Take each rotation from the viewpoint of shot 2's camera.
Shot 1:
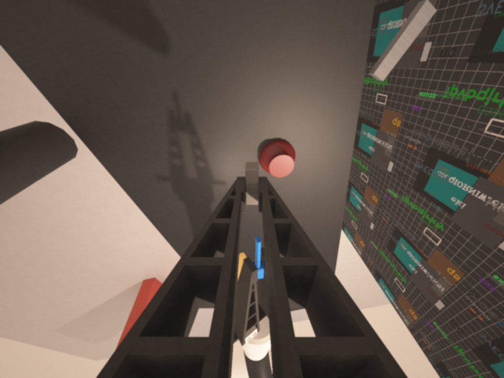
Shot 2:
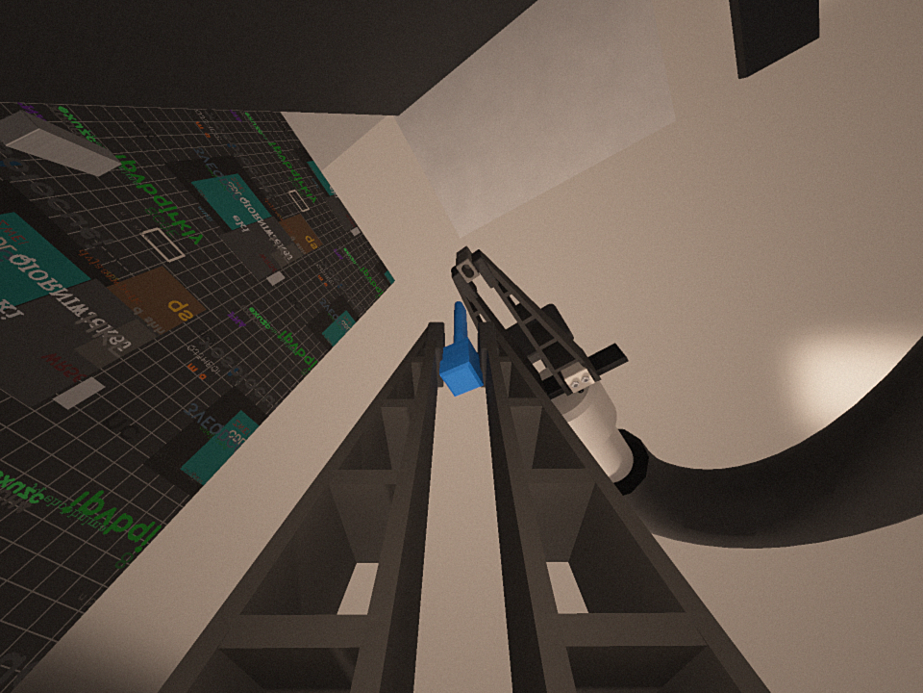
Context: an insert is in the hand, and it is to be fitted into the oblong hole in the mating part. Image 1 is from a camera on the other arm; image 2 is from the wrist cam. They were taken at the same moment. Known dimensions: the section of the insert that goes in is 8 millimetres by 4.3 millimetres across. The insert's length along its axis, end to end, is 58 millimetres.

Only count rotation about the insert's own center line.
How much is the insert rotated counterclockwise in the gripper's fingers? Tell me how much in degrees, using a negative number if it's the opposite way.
27
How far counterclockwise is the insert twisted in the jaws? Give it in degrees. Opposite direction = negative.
27
